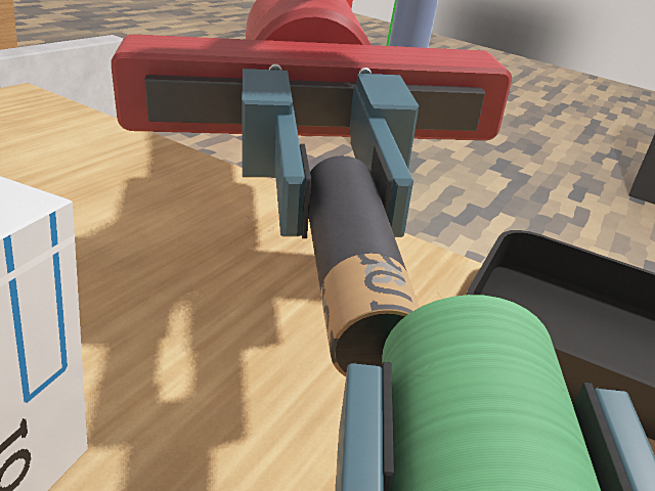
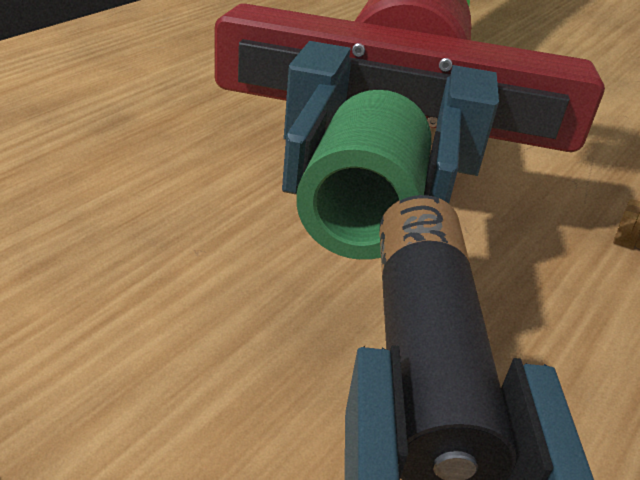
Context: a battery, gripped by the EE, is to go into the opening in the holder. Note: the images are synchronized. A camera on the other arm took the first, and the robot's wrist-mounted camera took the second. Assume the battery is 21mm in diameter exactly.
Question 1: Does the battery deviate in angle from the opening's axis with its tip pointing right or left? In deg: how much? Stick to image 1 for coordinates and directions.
right, 10 degrees
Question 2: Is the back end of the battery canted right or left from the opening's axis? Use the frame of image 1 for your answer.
left
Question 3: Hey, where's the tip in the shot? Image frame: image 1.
[380, 349]
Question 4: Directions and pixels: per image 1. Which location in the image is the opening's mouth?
[465, 359]
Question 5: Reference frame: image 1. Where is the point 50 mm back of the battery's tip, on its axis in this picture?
[348, 222]
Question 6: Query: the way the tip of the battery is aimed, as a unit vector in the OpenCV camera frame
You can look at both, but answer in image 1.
[0.11, 0.55, -0.83]
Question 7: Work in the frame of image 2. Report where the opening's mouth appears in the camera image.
[357, 207]
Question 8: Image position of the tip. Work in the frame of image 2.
[419, 228]
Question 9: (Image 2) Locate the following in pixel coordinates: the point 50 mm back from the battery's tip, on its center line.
[441, 373]
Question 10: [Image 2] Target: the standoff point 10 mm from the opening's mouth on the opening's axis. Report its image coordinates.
[351, 227]
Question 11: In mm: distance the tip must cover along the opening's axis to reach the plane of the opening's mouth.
2 mm
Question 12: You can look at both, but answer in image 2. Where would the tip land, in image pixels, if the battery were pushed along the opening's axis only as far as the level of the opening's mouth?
[419, 224]
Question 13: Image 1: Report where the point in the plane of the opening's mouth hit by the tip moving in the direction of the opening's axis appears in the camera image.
[380, 355]
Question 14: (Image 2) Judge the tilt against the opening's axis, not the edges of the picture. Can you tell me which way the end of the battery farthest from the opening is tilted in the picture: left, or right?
Right
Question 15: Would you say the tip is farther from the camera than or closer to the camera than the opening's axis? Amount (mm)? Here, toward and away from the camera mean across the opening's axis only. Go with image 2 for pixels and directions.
farther, 1 mm
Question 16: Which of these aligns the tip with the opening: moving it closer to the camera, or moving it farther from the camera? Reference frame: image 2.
closer
